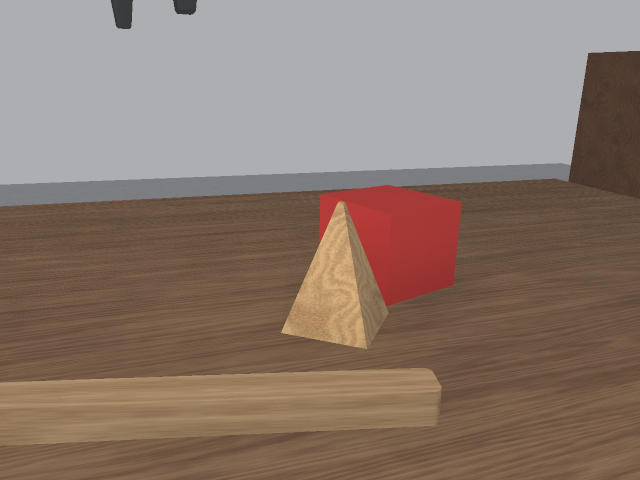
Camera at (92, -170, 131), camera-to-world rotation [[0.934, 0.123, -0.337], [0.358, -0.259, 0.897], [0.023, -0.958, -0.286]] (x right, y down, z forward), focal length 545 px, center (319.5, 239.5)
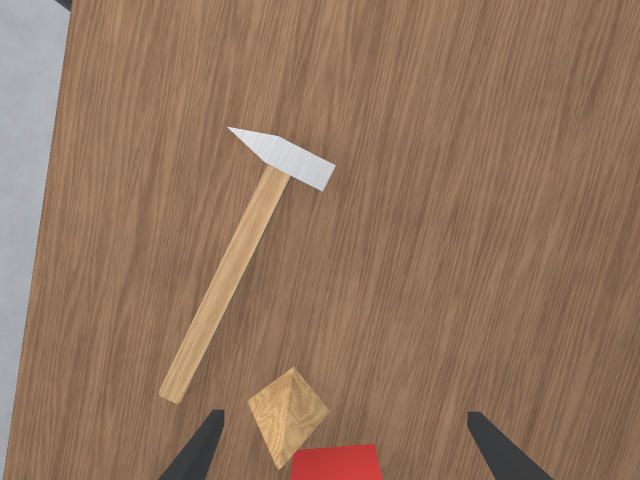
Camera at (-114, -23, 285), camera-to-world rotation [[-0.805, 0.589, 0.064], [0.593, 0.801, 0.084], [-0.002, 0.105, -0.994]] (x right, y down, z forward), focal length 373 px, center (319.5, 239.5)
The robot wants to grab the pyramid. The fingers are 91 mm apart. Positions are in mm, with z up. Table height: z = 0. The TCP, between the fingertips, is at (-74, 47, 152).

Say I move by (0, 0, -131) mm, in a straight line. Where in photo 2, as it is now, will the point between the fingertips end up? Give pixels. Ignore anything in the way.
(333, 312)

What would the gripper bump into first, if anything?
Nothing

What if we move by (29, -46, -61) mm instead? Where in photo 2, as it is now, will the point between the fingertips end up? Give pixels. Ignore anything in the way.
(243, 315)

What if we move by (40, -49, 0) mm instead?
(181, 377)

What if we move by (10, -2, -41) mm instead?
(320, 376)

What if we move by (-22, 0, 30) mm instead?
(414, 435)

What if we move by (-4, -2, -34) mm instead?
(346, 366)

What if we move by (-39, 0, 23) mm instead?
(452, 389)

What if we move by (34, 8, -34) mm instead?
(292, 430)
